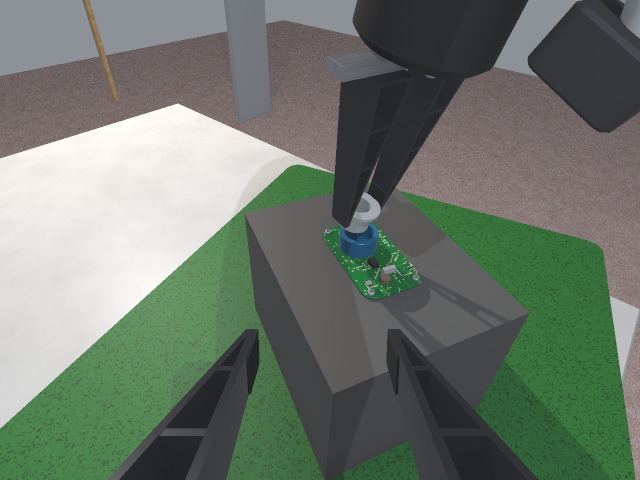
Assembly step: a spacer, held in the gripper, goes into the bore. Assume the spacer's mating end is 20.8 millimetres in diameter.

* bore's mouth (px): (359, 231)
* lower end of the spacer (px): (353, 222)
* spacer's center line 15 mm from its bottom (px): (359, 206)
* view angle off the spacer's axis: 48°
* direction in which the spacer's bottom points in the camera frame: [-0.21, 0.68, 0.70]
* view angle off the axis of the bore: 52°
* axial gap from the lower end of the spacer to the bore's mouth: 10.1 mm
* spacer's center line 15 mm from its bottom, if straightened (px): (355, 204)
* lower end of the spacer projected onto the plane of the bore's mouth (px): (352, 233)
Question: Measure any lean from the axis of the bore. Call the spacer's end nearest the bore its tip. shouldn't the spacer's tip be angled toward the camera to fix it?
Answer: yes
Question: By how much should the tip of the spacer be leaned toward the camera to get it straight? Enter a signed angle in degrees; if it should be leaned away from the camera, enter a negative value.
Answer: 6°
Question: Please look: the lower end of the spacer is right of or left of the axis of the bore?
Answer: left
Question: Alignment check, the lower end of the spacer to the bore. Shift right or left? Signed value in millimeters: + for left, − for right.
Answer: -4.8
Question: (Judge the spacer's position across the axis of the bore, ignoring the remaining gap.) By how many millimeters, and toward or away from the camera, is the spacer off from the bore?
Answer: 2.9 mm toward the camera.
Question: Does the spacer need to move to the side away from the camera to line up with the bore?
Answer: Yes
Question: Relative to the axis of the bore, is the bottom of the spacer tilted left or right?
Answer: left
